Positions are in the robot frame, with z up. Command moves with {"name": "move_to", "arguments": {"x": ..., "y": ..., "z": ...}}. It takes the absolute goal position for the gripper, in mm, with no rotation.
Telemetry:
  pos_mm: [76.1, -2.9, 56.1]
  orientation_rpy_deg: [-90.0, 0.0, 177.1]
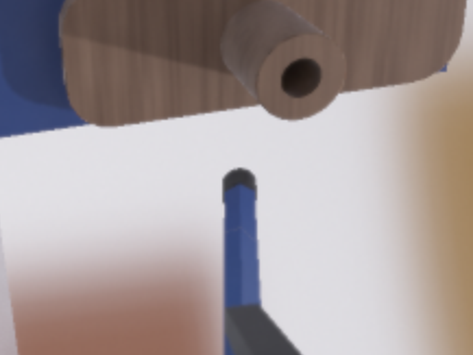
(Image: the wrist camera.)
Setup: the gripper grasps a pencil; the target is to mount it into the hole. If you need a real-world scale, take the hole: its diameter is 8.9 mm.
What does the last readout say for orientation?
[-90.0, 0.0, 177.1]
